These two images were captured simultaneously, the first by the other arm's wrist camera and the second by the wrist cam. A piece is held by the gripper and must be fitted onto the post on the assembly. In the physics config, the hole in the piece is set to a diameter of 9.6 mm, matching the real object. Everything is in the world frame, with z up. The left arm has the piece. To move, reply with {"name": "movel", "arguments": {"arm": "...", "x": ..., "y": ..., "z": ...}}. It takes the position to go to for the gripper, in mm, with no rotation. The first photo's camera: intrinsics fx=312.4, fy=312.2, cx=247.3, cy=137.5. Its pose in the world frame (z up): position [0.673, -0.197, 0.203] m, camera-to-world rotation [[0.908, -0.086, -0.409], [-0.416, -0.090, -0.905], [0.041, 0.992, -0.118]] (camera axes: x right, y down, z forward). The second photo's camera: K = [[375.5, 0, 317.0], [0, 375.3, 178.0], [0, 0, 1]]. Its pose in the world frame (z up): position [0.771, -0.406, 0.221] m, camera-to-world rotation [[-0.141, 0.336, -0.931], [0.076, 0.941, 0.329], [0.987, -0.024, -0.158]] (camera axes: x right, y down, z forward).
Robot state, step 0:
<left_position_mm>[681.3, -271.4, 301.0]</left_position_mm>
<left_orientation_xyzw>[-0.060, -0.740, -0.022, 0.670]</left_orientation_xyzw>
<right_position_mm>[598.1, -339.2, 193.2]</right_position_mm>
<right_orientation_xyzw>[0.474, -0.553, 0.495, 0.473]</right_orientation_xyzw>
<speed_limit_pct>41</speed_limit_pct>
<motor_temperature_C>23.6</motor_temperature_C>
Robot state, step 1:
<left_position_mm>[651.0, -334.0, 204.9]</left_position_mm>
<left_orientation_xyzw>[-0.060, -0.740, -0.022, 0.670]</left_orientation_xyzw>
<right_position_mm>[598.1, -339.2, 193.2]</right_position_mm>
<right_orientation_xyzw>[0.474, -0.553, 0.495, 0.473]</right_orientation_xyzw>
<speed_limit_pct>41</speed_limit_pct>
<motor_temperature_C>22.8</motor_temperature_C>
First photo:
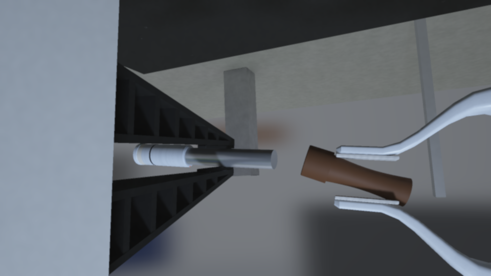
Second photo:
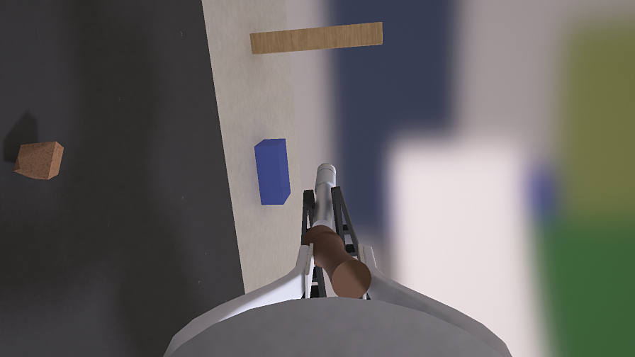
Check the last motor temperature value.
22.8 C

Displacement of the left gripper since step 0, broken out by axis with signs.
[-30.3, -62.6, -96.1]

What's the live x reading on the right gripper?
598.1 mm

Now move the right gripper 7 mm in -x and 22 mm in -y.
{"name": "movel", "arguments": {"arm": "right", "x": 591.1, "y": -361.2, "z": 193.2}}
